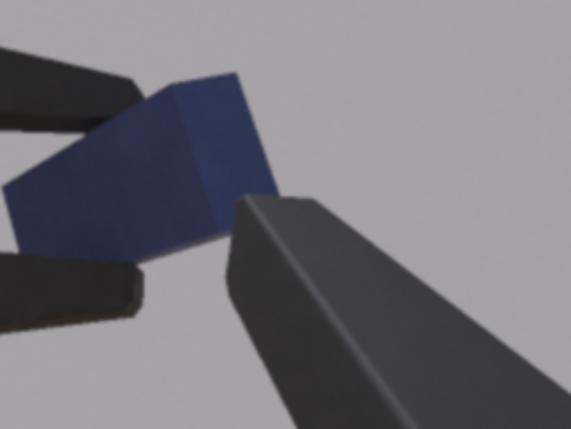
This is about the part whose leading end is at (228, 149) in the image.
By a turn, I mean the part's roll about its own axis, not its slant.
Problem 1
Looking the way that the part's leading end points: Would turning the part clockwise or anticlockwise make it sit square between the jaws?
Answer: Anticlockwise
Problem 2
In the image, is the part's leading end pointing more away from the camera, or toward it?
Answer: Toward
